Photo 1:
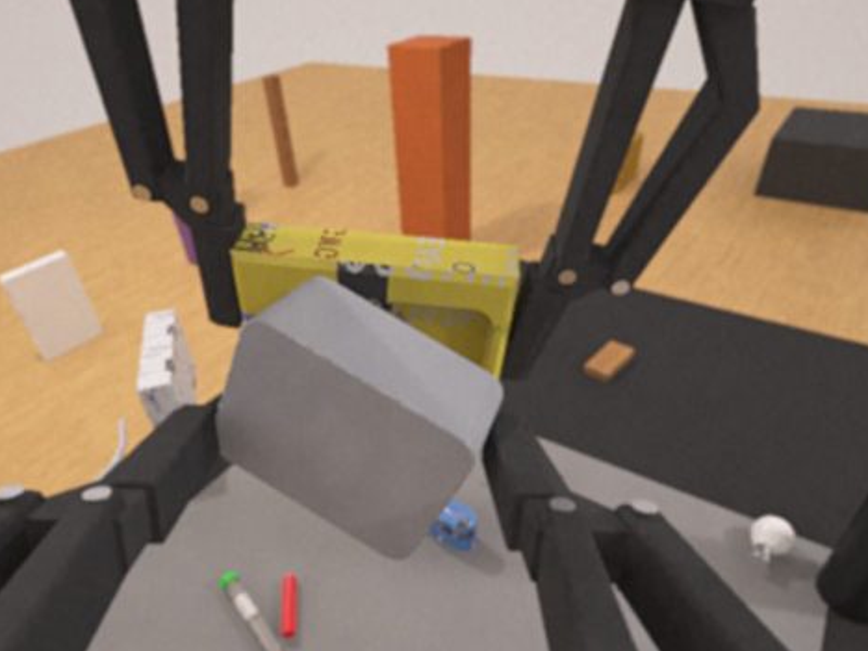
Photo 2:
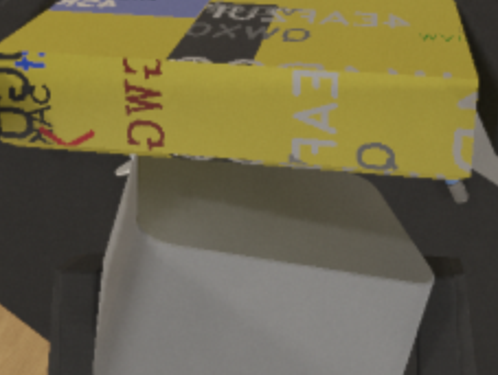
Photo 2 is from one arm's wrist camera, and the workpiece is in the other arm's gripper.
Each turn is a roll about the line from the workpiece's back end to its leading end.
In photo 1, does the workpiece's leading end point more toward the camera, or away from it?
away
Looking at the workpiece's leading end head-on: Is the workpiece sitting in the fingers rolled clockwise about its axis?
no
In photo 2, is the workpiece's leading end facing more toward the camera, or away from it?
toward
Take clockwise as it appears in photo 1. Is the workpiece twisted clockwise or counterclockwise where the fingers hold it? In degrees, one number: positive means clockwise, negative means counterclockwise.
22
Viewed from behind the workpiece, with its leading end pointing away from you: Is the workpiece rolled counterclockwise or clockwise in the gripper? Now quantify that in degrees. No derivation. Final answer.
22° clockwise
